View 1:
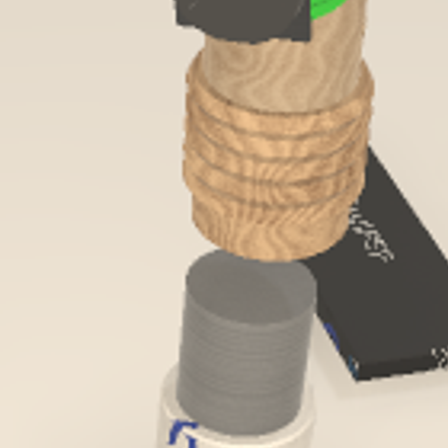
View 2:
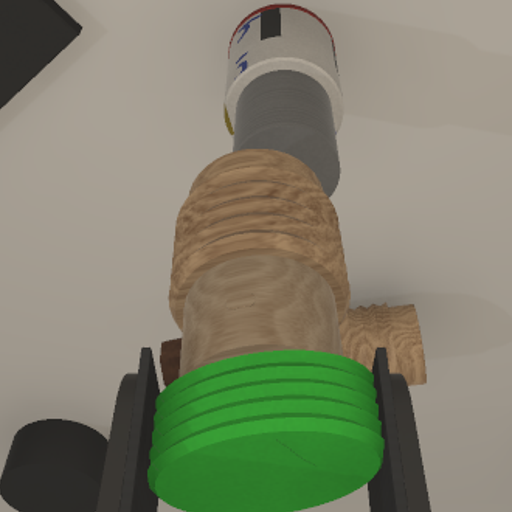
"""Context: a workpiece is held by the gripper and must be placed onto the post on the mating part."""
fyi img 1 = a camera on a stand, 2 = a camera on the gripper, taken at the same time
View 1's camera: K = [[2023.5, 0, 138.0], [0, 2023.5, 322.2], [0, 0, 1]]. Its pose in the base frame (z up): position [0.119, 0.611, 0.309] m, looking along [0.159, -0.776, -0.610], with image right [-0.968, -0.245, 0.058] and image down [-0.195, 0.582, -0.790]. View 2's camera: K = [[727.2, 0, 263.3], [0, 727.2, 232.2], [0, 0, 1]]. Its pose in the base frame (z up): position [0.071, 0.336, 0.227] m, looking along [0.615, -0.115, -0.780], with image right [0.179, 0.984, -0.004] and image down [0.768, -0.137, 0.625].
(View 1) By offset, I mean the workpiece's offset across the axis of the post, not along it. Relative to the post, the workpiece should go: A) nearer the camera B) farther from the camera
A
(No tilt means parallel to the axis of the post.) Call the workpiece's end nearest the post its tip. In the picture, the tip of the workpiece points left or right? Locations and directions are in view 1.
right
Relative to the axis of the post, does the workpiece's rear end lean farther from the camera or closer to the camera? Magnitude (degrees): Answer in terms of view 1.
closer, 1°
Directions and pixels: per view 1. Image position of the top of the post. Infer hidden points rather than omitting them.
[251, 284]
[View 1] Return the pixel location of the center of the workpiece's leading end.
[269, 214]
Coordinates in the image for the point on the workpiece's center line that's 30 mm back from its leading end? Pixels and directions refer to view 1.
[281, 68]
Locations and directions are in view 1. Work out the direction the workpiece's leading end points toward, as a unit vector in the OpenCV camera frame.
[-0.02, 0.78, 0.63]
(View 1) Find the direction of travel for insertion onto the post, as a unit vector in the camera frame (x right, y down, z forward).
[-0.06, 0.79, 0.61]
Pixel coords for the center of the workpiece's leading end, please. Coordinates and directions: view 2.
[256, 204]
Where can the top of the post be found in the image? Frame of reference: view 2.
[285, 173]
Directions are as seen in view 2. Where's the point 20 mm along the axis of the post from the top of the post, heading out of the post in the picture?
[287, 231]
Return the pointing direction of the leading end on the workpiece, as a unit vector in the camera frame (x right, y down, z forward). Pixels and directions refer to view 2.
[-0.03, -0.64, 0.76]
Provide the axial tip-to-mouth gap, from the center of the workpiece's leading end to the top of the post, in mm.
11.2 mm
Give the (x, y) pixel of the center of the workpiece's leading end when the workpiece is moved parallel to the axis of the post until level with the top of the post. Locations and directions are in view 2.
[257, 174]
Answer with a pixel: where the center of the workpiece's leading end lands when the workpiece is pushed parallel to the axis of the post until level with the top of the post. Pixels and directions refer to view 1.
[263, 265]
